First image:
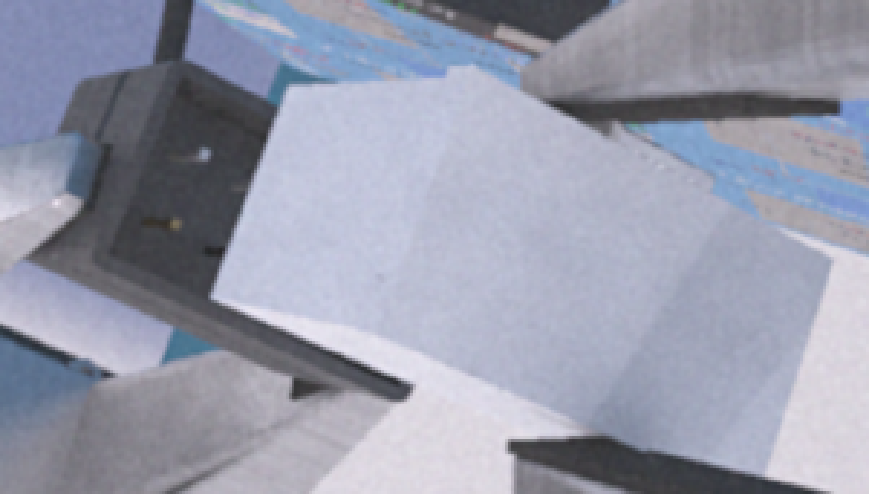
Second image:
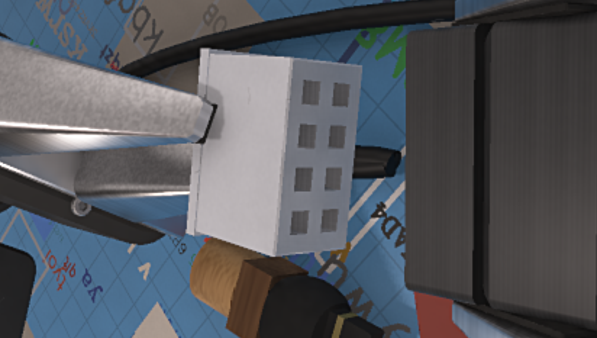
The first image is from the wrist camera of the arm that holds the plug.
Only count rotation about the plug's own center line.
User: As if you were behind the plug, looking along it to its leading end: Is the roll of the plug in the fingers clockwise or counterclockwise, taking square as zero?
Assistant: clockwise

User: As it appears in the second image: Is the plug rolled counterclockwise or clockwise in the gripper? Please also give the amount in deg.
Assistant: counterclockwise, 21°

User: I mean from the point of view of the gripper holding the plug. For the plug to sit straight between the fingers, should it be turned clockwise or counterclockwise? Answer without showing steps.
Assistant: counterclockwise

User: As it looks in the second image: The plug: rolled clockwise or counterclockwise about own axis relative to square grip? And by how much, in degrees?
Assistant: counterclockwise, 21°

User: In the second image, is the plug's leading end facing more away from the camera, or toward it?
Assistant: toward
